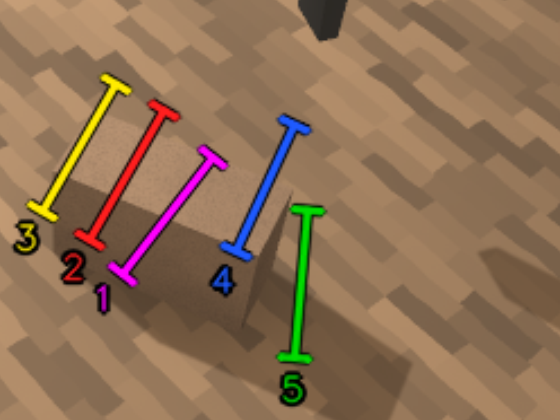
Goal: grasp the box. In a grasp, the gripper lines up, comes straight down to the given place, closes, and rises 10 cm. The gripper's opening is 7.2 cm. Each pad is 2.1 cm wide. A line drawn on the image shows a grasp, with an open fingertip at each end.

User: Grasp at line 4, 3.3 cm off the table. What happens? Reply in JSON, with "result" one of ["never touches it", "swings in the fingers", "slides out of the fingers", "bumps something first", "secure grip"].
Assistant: {"result": "bumps something first"}
